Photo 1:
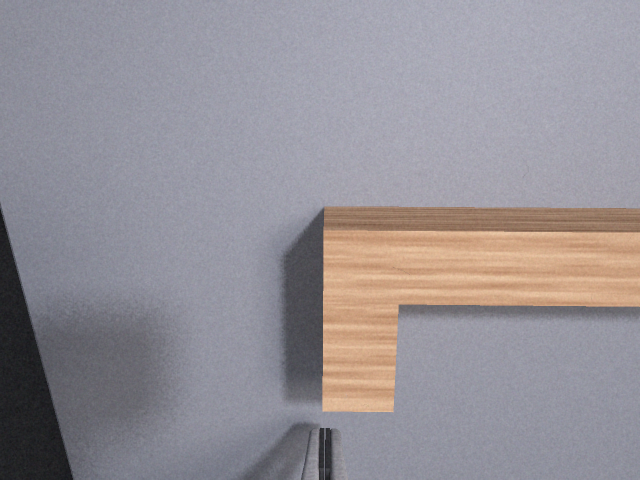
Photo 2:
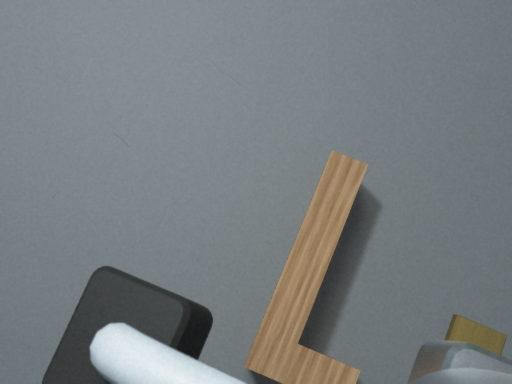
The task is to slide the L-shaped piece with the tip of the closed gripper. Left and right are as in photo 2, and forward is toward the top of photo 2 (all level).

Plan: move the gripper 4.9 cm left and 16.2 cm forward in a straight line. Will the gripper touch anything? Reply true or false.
true
